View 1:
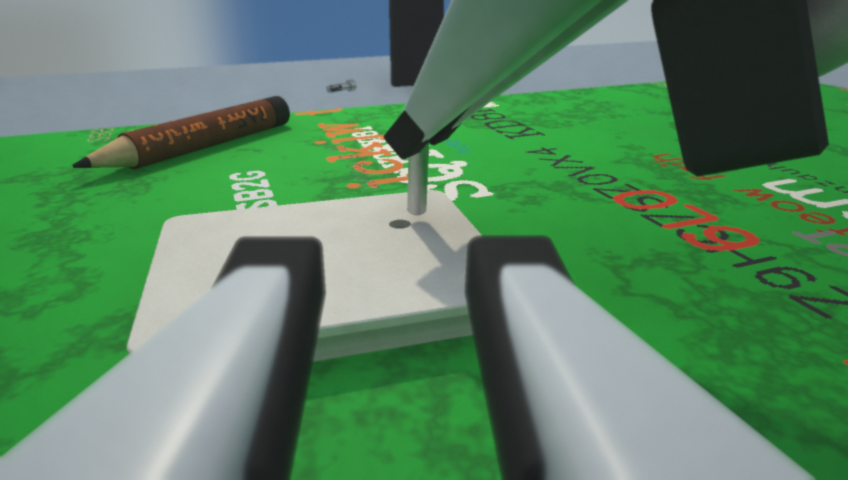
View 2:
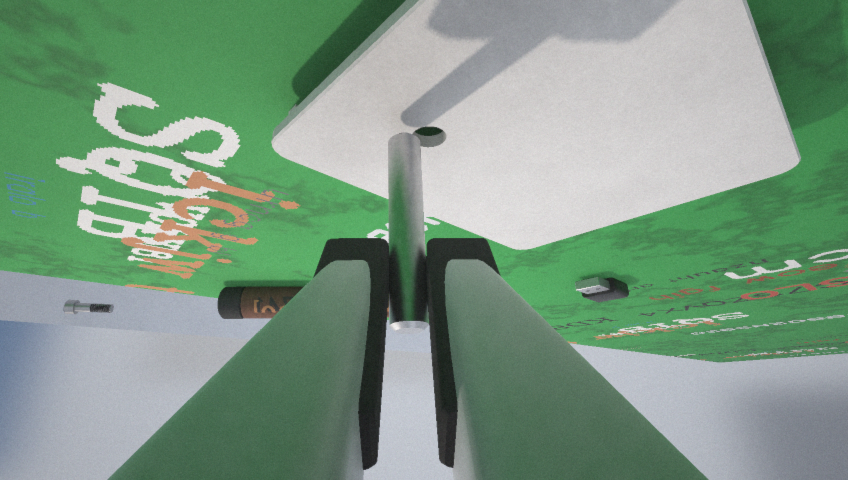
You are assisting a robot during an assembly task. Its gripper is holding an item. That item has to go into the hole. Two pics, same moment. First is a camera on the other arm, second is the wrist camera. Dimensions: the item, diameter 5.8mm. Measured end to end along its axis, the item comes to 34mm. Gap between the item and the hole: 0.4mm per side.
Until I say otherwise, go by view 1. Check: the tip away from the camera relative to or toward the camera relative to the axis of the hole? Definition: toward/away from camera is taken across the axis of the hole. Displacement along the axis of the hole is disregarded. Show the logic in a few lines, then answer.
View 1: tip at (416, 212), hole at (399, 224)
View 2: tip at (404, 140), hole at (428, 137)
Let g be the gap along the axis, d the offset away from view 1's camera, and s the offset to the right in view 1
s ≈ 5.1 mm
In view 1 it looks 3.4 mm out along the axis: 0.91 g + 0.41 d - 0.01 s = 3.4
In view 2 it looks -4.5 mm across the axis (right is positive): -0.87 d - 0.5 s = -4.5
Solving: g = 2.8 mm, d = 2.2 mm
Final answer: Away
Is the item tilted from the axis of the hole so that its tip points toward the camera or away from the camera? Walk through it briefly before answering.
If it were straight, the item would be seen about 67° from end-on
It's seen about 64° from end-on
Its back end leans 67 - 64 = 3° toward the camera, so its tip points away from the camera
Final answer: Away
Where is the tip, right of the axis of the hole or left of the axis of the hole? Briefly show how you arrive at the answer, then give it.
Tip at (416, 212), hole at (399, 224)
Gap along the axis ≈ 2.8 mm
Pushed straight in, it lands at (416, 220)
Its miss has a component of 16.9 px right
Scale that way ≈ 3.33 px/mm
Offset = 16.9 / 3.33 = 5.1 mm
Final answer: Right
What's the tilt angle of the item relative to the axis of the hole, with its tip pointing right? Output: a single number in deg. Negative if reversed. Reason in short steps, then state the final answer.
Tip at (416, 212)
10 mm back along its center line: (417, 181)
If it were straight, that would be at (416, 180)
The difference has a component of 1.1 px right
At about 3.42 px/mm, that's 1.1 / 3.42 = 0.3 mm
Its back end leans asin(0.3 / 10) = 2° that way, so its tip points left
Final answer: -2
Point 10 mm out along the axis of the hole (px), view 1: (399, 192)
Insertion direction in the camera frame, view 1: [0.00, 0.90, 0.43]
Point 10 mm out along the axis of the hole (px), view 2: (430, 184)
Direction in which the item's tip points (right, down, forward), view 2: [-0.04, -0.91, 0.41]
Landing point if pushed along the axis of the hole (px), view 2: (404, 127)
